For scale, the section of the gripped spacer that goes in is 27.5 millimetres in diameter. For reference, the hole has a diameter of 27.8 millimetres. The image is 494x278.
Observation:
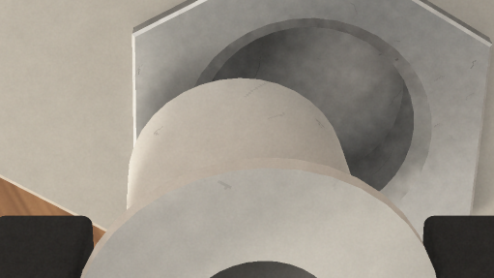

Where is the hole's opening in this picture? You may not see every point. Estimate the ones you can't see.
[307, 133]
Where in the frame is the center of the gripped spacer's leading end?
[236, 176]
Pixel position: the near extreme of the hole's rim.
[306, 33]
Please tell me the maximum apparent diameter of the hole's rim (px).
216
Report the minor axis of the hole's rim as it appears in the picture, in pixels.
191
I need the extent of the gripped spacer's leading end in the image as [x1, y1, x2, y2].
[129, 79, 343, 266]
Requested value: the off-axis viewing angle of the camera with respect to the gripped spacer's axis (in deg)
31
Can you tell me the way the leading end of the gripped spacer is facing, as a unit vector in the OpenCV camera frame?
[-0.09, -0.36, 0.93]
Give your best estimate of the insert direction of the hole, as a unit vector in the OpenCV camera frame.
[0.00, -0.36, 0.93]
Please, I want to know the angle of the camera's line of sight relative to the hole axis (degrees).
28
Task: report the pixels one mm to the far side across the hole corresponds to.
6.9
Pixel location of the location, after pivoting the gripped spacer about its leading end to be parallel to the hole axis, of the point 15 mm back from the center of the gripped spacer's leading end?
[234, 244]
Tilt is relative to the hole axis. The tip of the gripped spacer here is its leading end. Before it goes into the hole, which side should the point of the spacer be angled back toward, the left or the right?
It should be angled back toward the right.
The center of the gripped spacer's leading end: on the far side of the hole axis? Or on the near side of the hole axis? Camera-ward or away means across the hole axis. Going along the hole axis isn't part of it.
Far side
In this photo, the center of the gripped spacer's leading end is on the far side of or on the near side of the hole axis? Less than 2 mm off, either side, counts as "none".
Far side
